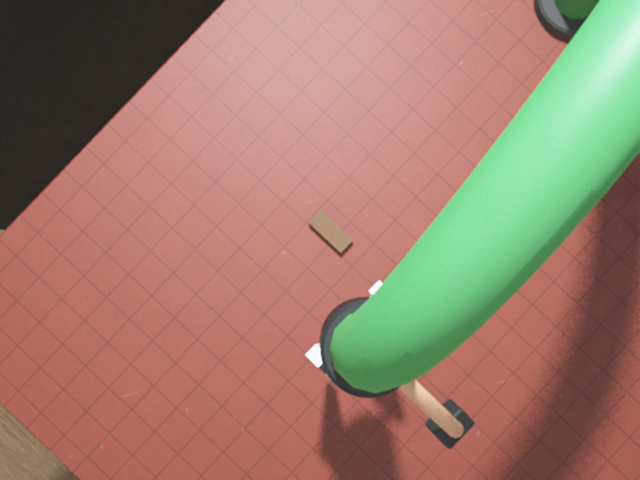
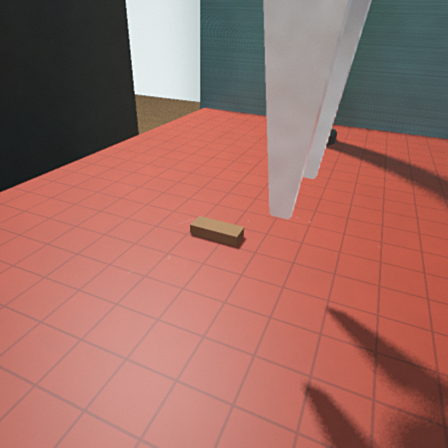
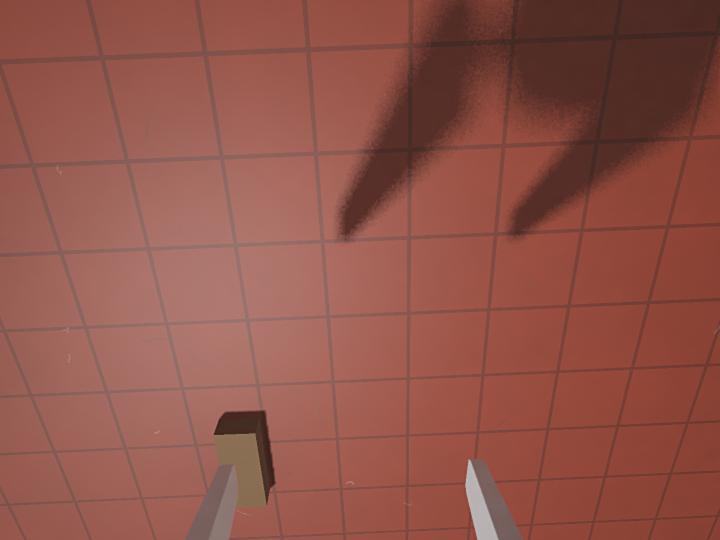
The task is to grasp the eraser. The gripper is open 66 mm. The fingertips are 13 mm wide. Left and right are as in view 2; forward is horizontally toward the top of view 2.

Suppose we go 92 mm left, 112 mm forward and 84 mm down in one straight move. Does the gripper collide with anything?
No
